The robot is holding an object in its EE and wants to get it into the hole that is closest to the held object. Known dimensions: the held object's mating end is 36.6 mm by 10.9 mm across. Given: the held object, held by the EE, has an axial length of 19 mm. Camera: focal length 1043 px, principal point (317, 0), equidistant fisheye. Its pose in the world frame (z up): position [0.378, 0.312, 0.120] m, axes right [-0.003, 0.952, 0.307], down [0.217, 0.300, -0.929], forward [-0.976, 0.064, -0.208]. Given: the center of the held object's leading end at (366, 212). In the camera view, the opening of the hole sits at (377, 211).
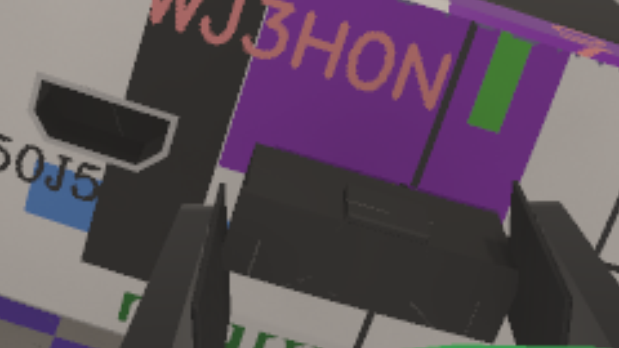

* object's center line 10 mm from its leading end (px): (369, 242)
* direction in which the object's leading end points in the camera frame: [0.01, -0.22, 0.98]
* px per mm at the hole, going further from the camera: 5.8
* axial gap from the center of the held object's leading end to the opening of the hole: 13 mm
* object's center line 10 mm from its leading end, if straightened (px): (369, 242)
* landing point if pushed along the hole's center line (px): (363, 178)
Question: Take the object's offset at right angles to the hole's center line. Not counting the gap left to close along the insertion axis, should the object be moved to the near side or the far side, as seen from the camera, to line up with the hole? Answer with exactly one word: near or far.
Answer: far
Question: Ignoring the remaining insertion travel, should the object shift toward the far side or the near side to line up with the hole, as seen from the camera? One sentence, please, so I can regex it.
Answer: It should shift toward the far side.
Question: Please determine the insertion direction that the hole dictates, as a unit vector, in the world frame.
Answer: [-1.00, 0.00, 0.00]
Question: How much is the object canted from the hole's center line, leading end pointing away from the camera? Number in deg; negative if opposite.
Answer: 0
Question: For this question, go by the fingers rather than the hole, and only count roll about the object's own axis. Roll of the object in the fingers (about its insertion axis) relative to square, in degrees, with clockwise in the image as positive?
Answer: 18°
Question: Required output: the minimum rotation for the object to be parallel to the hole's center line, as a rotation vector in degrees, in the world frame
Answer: [0, 0, 0]
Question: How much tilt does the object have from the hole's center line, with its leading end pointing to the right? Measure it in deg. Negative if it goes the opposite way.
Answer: 0
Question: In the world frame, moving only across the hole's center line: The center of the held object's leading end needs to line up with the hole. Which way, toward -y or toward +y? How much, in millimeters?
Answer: +y, 4 mm
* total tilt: 0 deg
